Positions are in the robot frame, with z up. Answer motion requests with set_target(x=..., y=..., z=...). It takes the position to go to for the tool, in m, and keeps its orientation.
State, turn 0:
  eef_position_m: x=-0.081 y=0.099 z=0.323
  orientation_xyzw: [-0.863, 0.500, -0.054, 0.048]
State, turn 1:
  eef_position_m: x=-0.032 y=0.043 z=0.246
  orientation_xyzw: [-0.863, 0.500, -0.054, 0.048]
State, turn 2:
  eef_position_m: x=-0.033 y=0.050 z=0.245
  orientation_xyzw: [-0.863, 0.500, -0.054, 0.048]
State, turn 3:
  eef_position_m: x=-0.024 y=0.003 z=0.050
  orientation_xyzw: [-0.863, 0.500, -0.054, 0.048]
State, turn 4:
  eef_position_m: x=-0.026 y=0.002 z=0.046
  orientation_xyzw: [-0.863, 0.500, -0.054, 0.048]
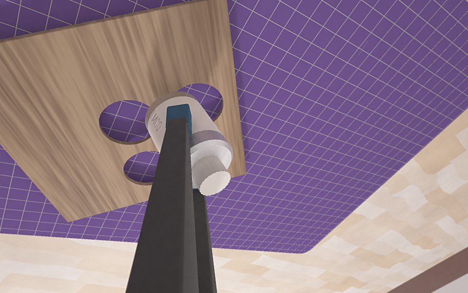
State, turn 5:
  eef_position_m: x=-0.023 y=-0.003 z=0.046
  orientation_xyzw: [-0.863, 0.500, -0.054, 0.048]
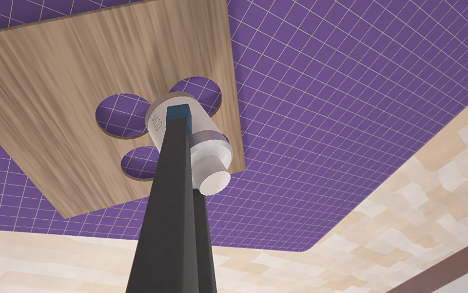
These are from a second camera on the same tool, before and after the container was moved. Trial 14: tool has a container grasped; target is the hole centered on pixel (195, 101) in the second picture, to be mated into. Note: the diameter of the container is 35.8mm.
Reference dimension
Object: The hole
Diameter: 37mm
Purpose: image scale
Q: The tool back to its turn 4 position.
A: set_target(x=-0.026, y=0.002, z=0.046)
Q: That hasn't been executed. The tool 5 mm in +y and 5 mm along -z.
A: set_target(x=-0.023, y=0.002, z=0.041)
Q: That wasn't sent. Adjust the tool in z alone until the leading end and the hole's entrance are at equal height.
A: set_target(x=-0.023, y=-0.003, z=0.037)
